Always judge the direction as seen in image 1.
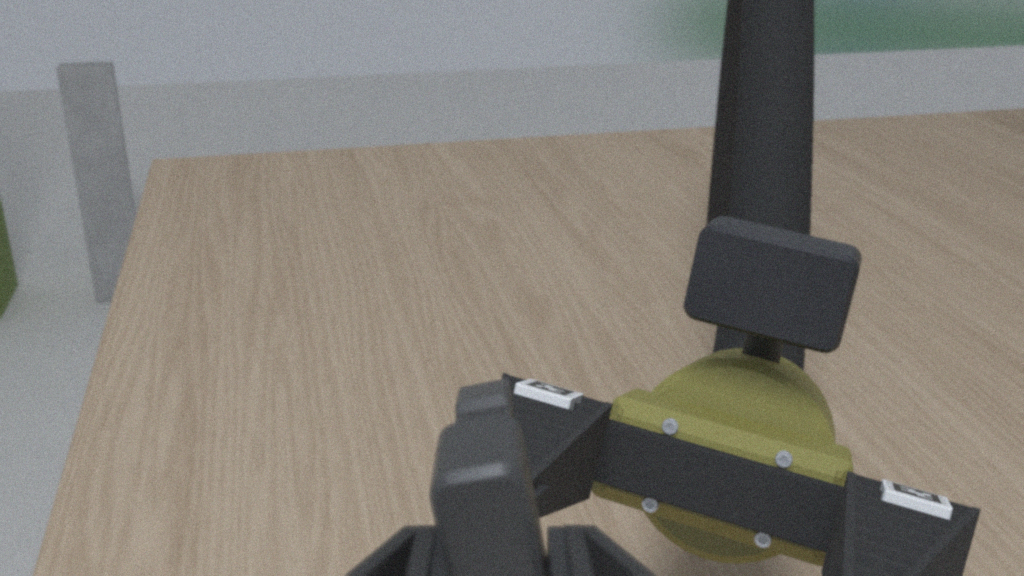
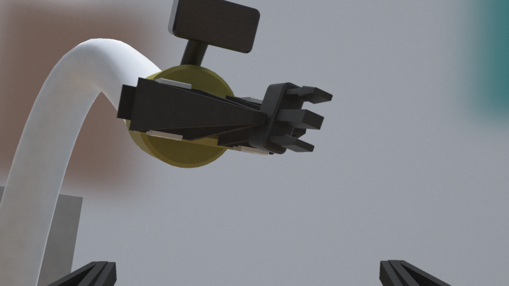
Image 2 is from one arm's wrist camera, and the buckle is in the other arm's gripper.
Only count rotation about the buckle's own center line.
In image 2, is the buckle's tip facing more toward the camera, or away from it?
Toward

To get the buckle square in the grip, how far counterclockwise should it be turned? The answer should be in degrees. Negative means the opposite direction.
-11

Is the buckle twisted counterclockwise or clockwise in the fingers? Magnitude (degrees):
Counterclockwise, 11 deg
